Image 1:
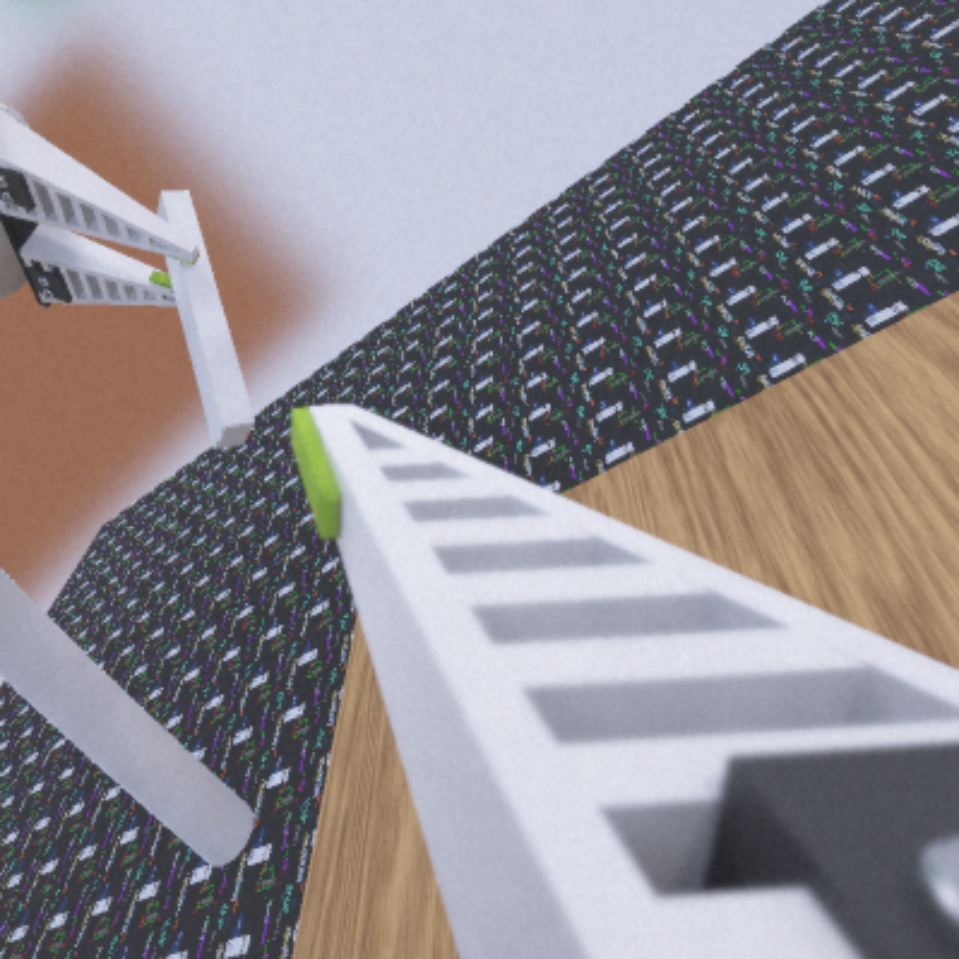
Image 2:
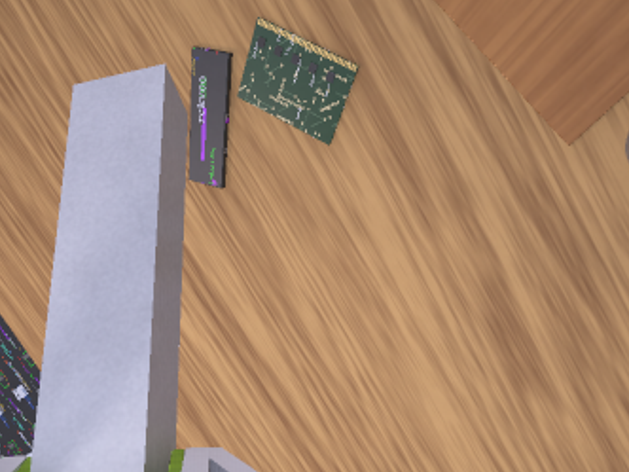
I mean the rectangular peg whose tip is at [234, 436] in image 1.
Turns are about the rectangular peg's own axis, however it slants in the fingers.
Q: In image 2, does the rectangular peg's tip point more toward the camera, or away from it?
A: Away

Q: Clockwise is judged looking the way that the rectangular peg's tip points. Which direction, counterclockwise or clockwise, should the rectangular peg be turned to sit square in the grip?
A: Clockwise

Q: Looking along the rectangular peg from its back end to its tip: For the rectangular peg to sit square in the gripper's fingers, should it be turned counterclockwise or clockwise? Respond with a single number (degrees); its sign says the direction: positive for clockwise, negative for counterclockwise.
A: 15.3

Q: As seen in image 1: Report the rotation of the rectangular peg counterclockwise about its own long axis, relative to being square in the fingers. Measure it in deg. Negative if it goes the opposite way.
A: -15.3

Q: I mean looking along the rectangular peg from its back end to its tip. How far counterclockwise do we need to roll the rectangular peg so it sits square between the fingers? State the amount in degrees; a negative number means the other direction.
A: -15.3
